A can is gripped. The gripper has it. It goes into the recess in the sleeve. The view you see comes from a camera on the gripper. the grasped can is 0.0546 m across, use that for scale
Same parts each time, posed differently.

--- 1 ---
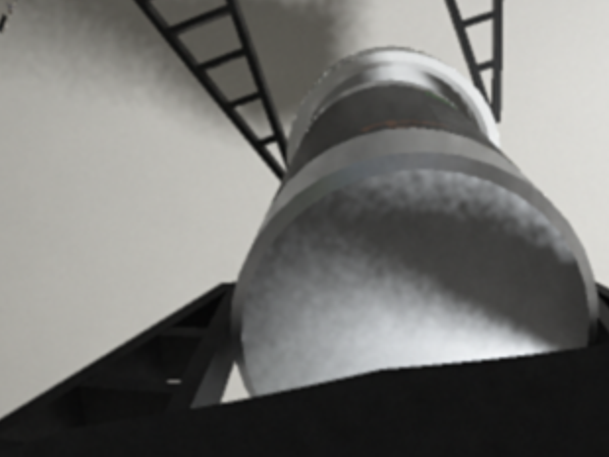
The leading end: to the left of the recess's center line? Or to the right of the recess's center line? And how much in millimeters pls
left, 2 mm
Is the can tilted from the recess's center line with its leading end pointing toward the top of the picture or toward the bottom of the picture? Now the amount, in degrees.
0°
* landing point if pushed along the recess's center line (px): [386, 156]

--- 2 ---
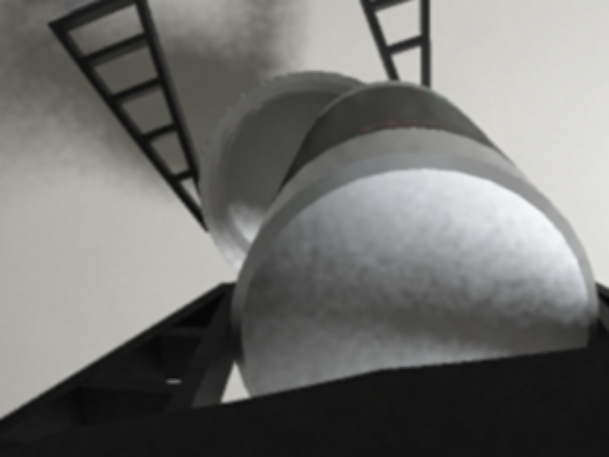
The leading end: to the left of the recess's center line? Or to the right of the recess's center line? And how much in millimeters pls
right, 23 mm
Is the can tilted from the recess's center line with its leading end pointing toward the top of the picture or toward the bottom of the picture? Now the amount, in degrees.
up, 9°
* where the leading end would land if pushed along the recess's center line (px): [389, 170]

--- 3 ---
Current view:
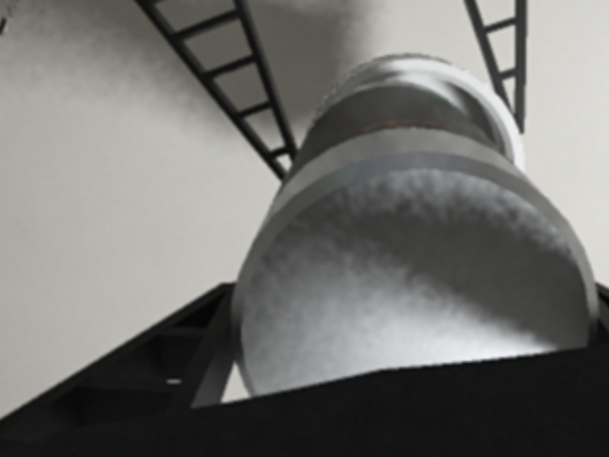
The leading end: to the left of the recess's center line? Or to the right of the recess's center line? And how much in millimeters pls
left, 7 mm
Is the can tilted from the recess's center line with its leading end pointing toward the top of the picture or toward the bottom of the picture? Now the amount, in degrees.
0°
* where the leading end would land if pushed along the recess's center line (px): [390, 165]
